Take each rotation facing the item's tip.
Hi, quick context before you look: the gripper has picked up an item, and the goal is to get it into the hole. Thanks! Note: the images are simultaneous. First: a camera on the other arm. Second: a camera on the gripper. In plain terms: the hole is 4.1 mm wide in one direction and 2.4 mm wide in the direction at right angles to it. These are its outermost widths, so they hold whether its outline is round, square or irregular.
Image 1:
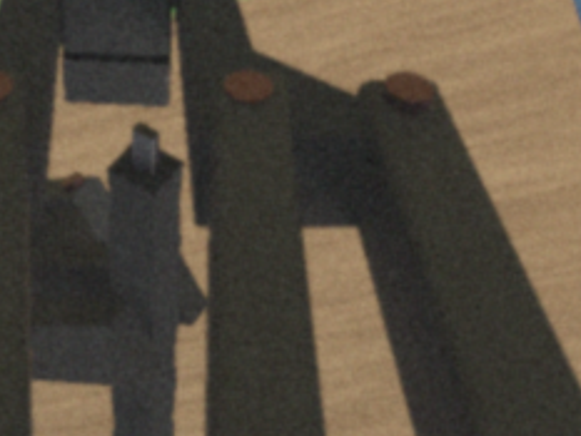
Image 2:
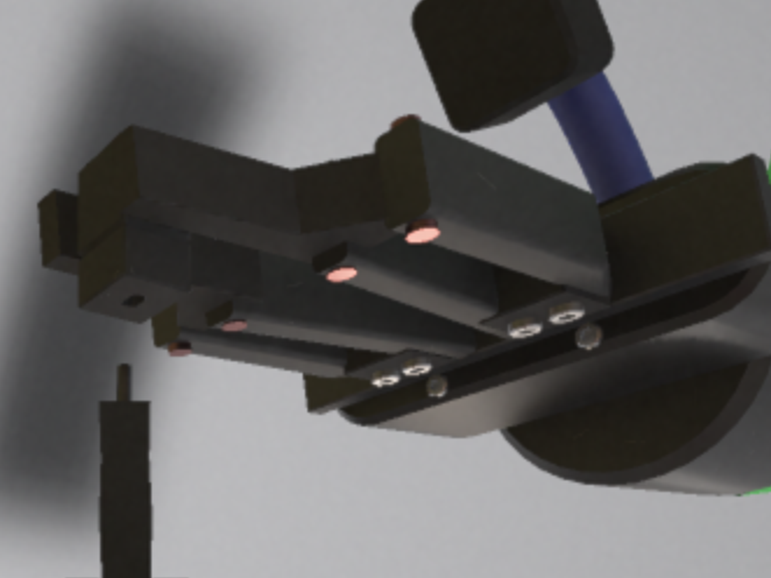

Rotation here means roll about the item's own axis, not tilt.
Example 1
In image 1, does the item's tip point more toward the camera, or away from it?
Toward
